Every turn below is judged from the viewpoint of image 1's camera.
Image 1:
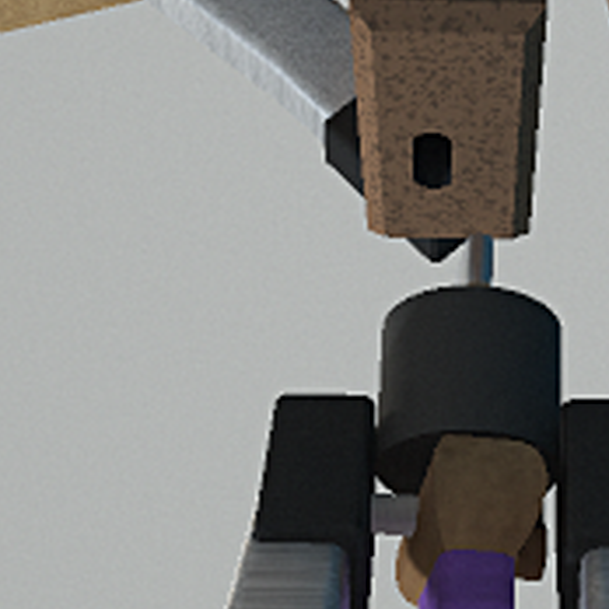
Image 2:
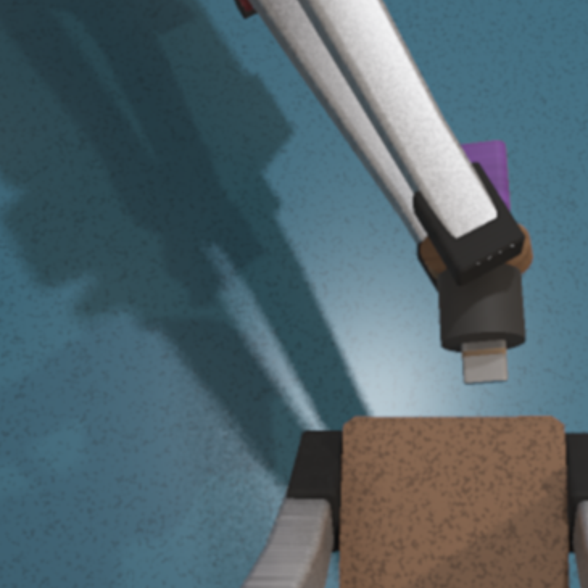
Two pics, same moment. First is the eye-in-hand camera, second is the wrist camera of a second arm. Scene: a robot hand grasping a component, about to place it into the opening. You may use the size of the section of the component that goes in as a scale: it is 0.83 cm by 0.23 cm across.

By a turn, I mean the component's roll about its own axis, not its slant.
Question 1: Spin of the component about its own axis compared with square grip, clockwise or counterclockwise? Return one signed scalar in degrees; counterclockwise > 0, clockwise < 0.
-10

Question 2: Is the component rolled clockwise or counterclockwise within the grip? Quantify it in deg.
Clockwise, 10°
